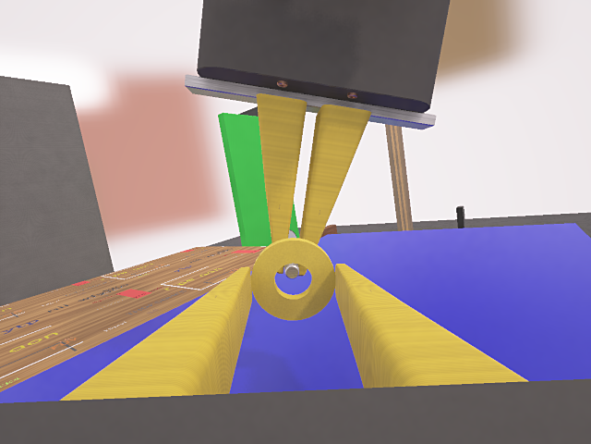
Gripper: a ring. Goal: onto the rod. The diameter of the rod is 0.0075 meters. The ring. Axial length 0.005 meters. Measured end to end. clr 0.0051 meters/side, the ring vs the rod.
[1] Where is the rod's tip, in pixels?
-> [292, 272]

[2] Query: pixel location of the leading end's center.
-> [293, 277]

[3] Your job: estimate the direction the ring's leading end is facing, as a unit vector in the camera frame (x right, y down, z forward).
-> [-0.02, -0.20, 0.98]

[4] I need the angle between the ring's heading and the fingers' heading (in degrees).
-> 0°

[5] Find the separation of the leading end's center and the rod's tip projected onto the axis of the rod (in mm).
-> 12.0 mm

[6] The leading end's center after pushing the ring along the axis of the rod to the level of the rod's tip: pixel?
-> [292, 269]

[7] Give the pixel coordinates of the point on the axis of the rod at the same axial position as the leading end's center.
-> [293, 280]

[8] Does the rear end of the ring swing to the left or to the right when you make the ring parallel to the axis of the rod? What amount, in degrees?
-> Right, 3°

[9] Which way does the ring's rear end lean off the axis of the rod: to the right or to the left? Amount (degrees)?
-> Left, 3°

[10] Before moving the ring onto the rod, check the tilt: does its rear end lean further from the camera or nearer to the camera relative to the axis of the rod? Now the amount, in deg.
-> Further, 1°

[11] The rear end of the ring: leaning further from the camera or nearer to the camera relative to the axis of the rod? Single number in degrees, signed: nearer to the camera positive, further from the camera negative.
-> -1
